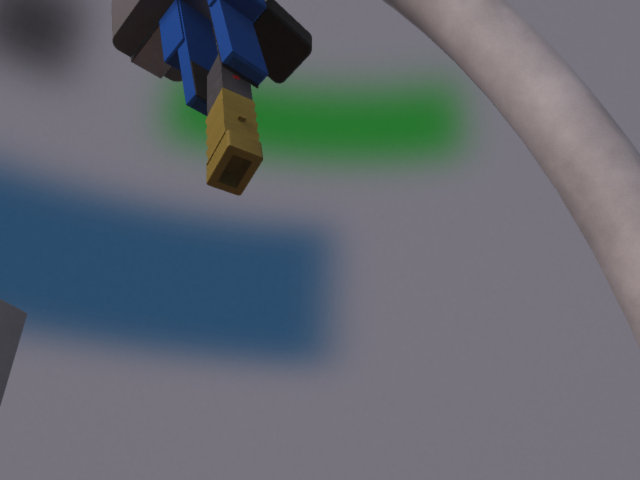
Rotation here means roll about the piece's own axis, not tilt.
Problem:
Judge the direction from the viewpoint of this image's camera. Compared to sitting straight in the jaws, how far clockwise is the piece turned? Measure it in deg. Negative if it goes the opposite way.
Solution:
-12
